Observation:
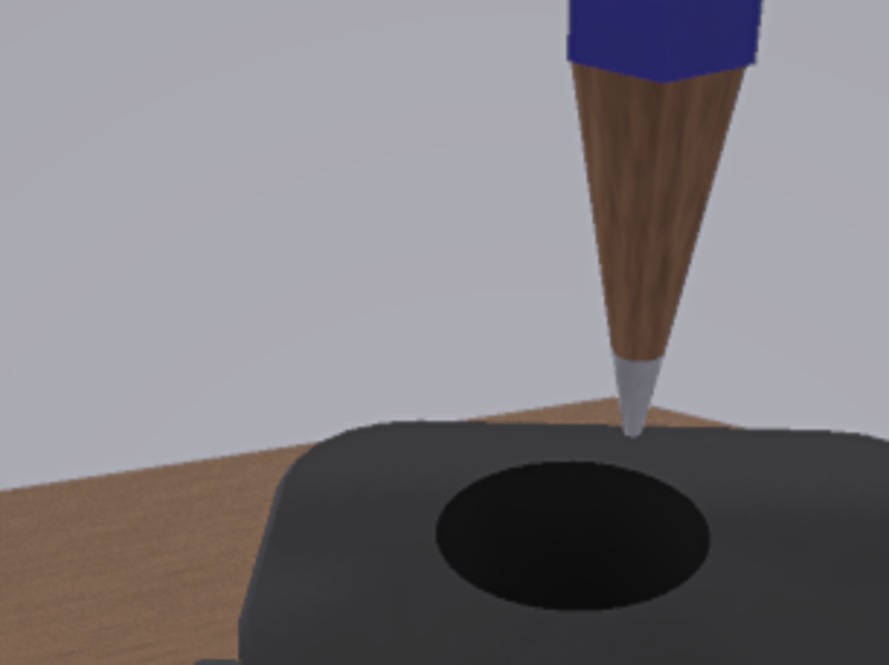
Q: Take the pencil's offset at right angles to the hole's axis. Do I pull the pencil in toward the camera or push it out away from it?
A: Pull it in toward the camera, 1.8 mm.
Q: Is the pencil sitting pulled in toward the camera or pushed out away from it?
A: Pushed out away from the camera, 1.8 mm.
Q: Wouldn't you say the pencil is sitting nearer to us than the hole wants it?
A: No
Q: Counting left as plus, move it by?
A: 3.0 mm
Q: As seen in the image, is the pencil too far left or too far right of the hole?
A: Too far right
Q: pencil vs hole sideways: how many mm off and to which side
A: 3.0 mm, right
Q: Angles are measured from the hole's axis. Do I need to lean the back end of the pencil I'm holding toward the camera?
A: No.
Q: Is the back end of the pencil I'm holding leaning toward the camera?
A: Yes.
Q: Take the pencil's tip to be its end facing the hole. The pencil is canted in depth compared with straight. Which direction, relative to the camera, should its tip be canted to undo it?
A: Toward the camera
